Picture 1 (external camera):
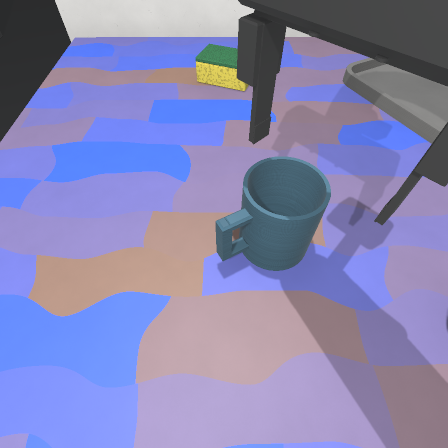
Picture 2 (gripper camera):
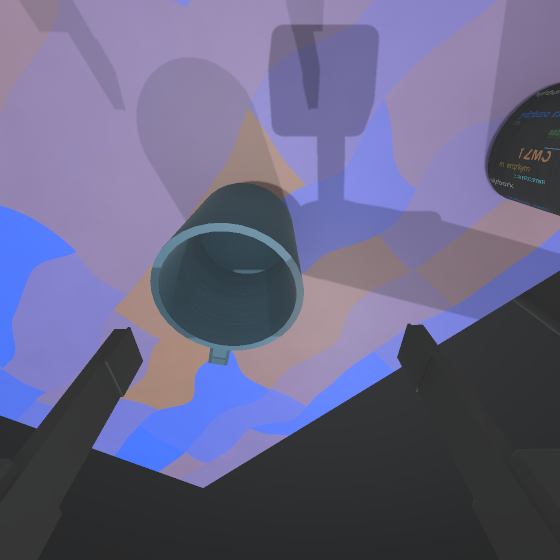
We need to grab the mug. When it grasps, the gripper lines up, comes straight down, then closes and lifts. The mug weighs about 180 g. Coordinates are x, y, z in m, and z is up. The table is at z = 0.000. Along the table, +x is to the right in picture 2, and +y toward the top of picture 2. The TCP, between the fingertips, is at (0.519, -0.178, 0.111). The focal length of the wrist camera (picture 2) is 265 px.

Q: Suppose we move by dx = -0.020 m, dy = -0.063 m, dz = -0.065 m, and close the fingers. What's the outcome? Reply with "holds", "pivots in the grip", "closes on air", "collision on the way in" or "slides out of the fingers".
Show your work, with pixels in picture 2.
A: Open fingertips: (174, 344) and (315, 342)
Their height above the table: 0.046 m
Way in: clear.
The fingers overlap it by 0.024 m from their tips.
Width at the pads: 0.012 m
Once gripped, the pads press on it head-on.
Weight: about 180 g
Center of mass: (238, 262), 0.055 m horizontally from the middle of where it's gripped
The pads can hold that.
Answer: holds
